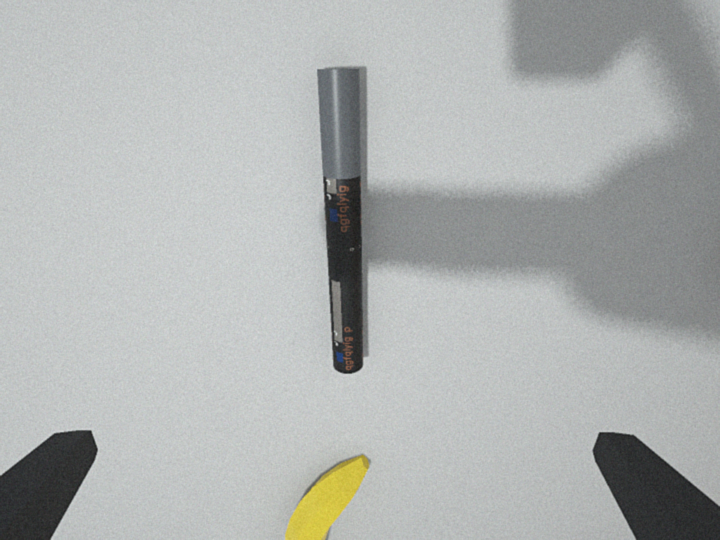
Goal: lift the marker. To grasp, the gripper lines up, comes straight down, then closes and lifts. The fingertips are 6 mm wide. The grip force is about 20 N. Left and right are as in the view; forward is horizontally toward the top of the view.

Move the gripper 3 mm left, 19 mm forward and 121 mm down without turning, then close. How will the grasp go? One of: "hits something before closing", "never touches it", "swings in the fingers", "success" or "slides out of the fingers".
success

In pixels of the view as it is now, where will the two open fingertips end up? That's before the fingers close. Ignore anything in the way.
(232, 173) and (453, 177)

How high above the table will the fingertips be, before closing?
9 mm
